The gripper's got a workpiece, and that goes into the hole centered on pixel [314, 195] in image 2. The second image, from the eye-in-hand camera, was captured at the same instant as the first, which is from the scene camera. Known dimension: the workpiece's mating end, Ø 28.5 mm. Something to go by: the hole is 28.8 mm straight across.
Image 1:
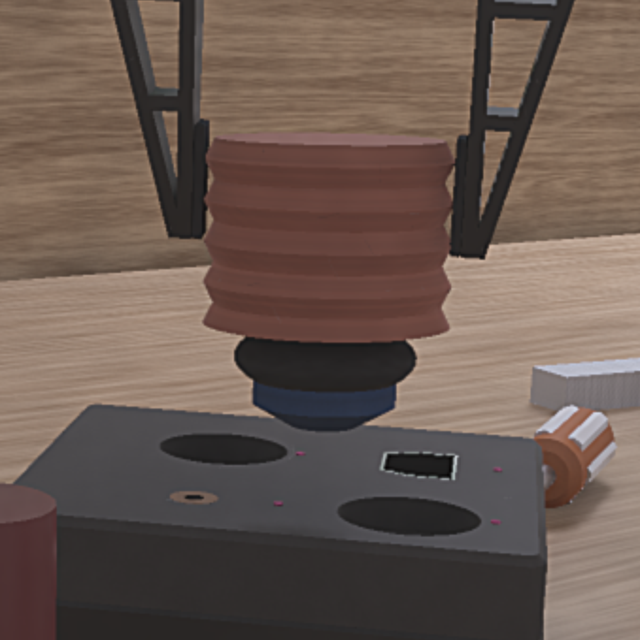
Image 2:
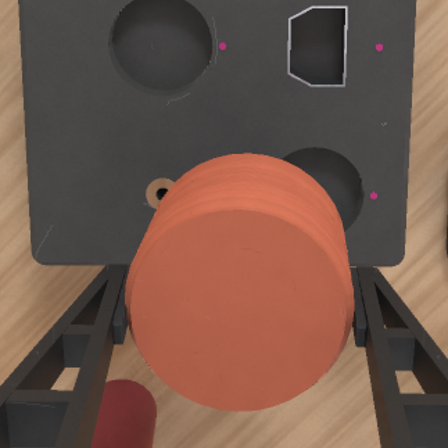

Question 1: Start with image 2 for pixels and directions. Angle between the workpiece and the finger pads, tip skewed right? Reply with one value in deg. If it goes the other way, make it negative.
2

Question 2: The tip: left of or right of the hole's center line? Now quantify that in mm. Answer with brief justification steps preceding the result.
Tip at [250, 221], hole at [314, 195]
Gap along the axis ≈ 17.4 mm
Pushed straight in, it lands at [251, 199]
Its miss has a component of 62.6 px left
Scale that way ≈ 3.47 px/mm
Offset = 62.6 / 3.47 = 18.0 mm
Answer: left, 18.0 mm

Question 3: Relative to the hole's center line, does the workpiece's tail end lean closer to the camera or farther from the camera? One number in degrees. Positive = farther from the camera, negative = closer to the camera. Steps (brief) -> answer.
Tip at [250, 221]
50 mm back along its center line: [240, 298]
If it were straight, that would be at [248, 305]
The difference has a component of 7.7 px closer to the camera
At about 4.27 px/mm, that's 7.7 / 4.27 = 1.8 mm
Its tail end leans asin(1.8 / 50) = 2° that way, so its tip points farther from the camera
Answer: -2

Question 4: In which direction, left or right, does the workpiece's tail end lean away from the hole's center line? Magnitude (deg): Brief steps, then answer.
Tip at [250, 221]
50 mm back along its center line: [240, 298]
If it were straight, that would be at [248, 305]
The difference has a component of 7.7 px left
At about 4.63 px/mm, that's 7.7 / 4.63 = 1.7 mm
Its tail end leans asin(1.7 / 50) = 2° that way, so its tip points right
Answer: left, 2°
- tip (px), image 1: [323, 425]
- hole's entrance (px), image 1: [408, 515]
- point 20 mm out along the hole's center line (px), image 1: [415, 418]
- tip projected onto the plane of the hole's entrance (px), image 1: [318, 509]
